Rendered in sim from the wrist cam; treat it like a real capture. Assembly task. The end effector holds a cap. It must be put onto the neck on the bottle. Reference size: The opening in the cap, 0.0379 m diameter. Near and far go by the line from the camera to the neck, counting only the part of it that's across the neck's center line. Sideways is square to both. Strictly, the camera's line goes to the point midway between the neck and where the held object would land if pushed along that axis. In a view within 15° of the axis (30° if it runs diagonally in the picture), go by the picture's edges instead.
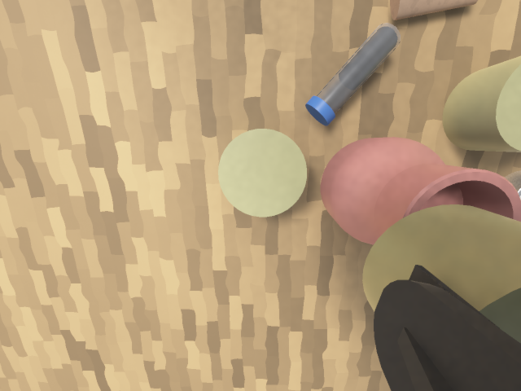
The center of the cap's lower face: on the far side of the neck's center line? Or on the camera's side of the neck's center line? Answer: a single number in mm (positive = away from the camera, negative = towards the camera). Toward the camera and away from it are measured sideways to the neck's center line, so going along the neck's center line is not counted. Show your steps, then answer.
Leading end at (437, 273), neck at (461, 227)
Gap along the axis ≈ 7.5 mm
Pushed straight on, it lands at (419, 259)
Its miss has a component of 10.5 px towards the camera
Scale that way ≈ 2.84 px/mm
Offset = 10.5 / 2.84 = 3.7 mm
=> -3.7
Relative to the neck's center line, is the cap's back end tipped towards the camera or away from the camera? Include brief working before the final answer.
If it were straight, the cap would be seen about 49° from end-on
It's seen about 47° from end-on
Its back end leans 49 - 47 = 2° towards the camera, so its leading end points away from the camera
=> towards
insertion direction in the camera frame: [0.04, -0.25, 0.97]
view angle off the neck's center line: 47°
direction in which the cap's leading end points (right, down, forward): [0.07, -0.25, 0.96]
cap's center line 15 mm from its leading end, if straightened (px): (490, 314)
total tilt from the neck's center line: 2°
